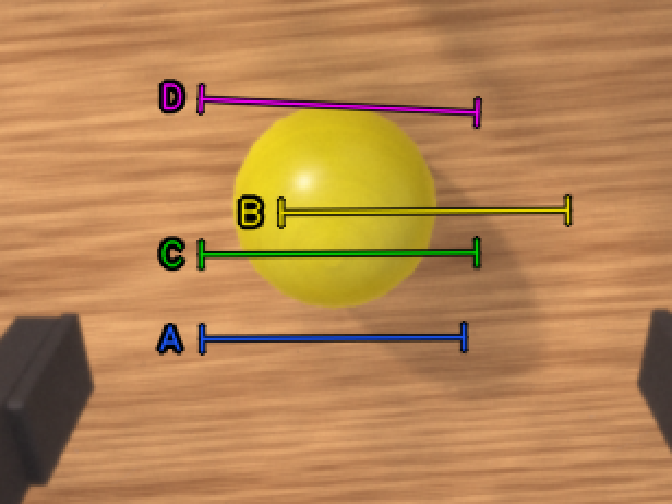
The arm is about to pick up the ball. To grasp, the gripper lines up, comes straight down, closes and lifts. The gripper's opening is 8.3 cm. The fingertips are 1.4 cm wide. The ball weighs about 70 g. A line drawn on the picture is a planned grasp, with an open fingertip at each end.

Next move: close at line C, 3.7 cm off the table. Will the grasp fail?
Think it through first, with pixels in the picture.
Open fingertips: (201, 254) and (476, 252)
Way in: clear.
The fingers overlap it by 2.3 cm from their tips.
Width at the pads: 5.6 cm
Once gripped, the pads press on it about 15° from head-on.
Weight: about 70 g
Center of mass: (335, 206), 1.3 cm horizontally from the middle of where it's gripped
The pads can hold that.
Answer: No
